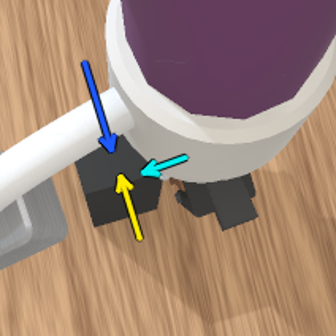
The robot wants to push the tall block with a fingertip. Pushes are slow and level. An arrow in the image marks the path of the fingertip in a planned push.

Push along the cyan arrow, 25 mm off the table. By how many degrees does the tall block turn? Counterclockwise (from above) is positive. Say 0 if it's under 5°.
0

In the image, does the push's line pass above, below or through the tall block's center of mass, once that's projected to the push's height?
Through it

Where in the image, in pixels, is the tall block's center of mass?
(116, 176)

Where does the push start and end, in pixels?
From (185, 157) to (143, 172)
